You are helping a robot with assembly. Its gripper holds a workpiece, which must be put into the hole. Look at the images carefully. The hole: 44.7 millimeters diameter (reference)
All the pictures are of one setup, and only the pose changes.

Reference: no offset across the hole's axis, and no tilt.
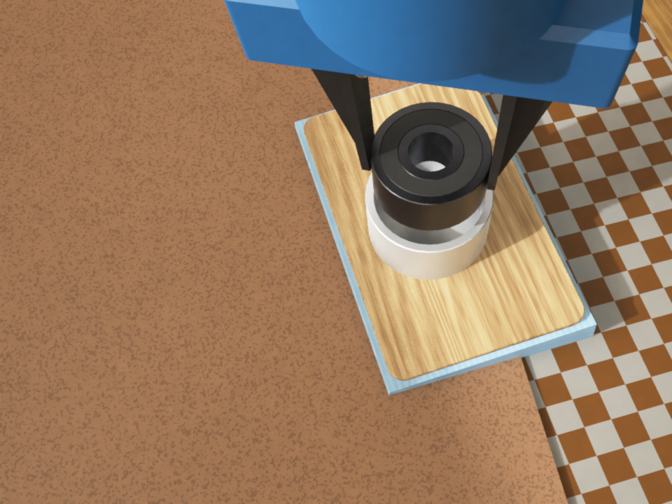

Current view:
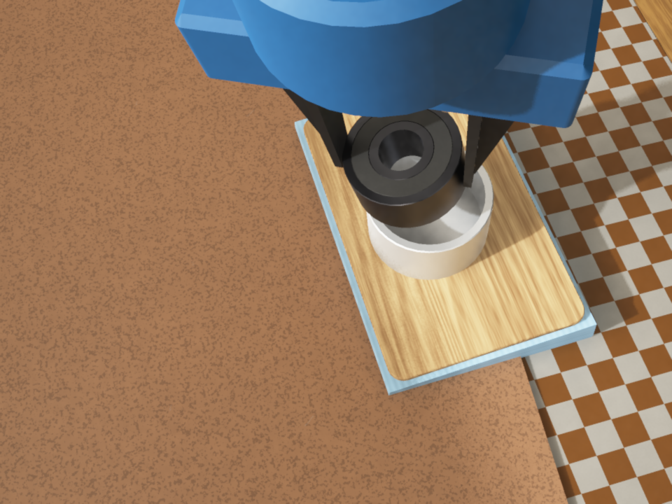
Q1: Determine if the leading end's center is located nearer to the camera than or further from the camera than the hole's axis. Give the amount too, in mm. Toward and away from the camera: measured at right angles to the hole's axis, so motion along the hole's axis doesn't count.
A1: Further, 0.4 mm

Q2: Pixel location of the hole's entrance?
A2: (429, 194)

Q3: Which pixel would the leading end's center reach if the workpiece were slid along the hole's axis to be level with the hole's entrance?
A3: (410, 193)

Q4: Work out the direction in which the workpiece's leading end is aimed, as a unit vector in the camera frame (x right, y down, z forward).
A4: [0.25, 0.36, 0.90]

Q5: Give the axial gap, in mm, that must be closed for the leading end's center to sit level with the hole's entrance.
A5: 14.4 mm

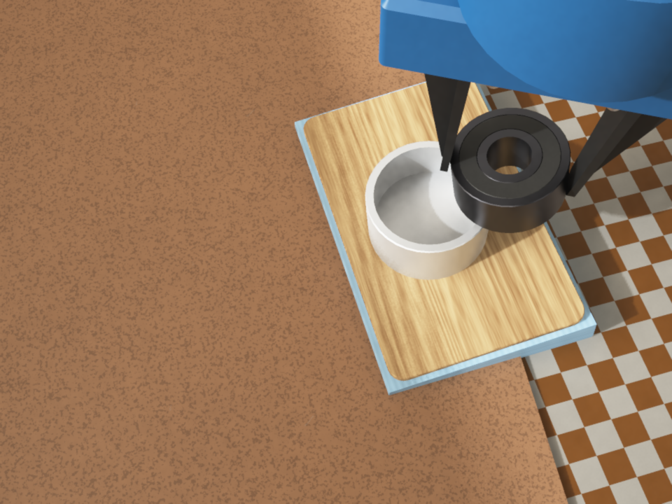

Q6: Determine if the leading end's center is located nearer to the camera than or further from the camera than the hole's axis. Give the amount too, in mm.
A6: Further, 7.6 mm

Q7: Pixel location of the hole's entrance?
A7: (429, 194)

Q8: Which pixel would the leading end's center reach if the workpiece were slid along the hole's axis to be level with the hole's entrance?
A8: (508, 187)

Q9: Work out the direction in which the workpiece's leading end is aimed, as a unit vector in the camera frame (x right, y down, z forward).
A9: [0.19, 0.45, 0.87]

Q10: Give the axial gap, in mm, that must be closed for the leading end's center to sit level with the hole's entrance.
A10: 2.6 mm

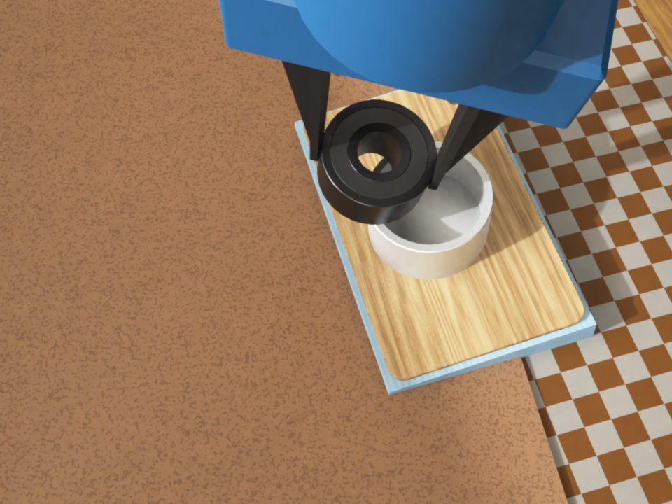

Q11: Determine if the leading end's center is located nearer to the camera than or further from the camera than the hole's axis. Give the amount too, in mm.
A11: Further, 7.9 mm

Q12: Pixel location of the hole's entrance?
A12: (429, 194)

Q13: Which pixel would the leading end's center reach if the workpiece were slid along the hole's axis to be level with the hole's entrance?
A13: (372, 179)

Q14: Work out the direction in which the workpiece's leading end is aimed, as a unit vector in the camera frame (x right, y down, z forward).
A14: [-0.10, 0.28, 0.95]

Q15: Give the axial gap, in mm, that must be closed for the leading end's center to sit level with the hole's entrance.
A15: 5.3 mm

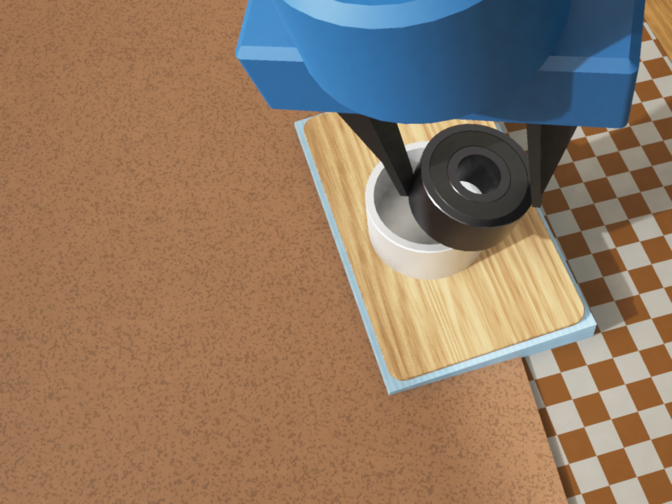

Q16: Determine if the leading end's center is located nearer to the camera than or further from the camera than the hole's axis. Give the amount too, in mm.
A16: Nearer, 4.2 mm

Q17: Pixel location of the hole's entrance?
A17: (429, 194)

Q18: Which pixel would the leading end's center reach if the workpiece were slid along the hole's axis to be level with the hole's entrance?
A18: (462, 206)

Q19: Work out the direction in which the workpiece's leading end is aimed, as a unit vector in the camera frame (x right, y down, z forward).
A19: [-0.14, 0.41, 0.90]

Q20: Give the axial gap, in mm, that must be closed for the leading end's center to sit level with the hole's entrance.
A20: 5.0 mm

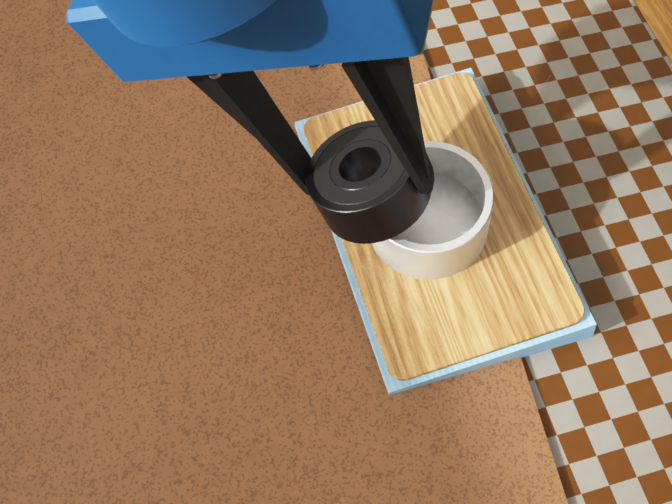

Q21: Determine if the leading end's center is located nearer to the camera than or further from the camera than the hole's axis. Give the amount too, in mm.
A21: Nearer, 4.7 mm

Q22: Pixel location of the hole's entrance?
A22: (429, 194)

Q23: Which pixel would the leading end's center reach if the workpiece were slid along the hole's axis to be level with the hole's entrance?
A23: (377, 205)

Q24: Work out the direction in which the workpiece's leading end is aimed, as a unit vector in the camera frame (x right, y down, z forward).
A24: [0.35, 0.55, 0.76]

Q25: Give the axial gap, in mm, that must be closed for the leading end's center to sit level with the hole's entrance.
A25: 7.2 mm

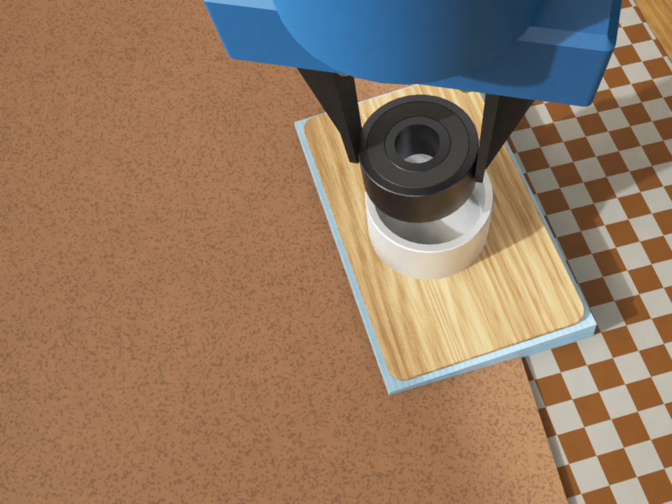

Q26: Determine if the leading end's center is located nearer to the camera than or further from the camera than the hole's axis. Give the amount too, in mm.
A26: Further, 2.3 mm

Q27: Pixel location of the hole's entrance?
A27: (429, 194)

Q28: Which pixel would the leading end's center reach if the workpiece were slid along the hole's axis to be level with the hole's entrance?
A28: (419, 189)

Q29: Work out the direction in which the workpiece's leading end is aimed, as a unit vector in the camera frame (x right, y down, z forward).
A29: [0.13, 0.43, 0.89]

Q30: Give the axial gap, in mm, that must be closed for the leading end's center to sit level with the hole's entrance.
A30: 13.2 mm

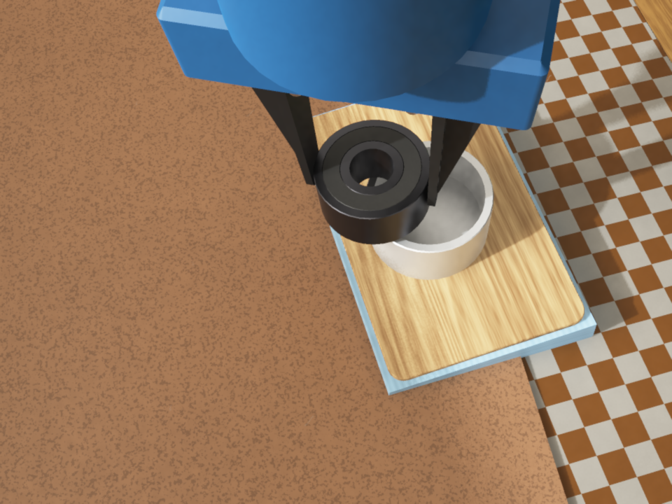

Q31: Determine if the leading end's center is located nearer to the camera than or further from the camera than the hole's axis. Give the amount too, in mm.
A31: Nearer, 1.9 mm

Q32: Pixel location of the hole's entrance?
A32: (429, 194)

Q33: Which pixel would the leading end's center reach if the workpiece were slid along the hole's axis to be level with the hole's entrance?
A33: (375, 200)

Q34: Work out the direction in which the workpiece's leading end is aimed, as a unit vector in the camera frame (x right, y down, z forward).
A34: [0.11, 0.45, 0.89]

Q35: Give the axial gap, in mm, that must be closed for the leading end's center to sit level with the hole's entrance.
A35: 4.0 mm
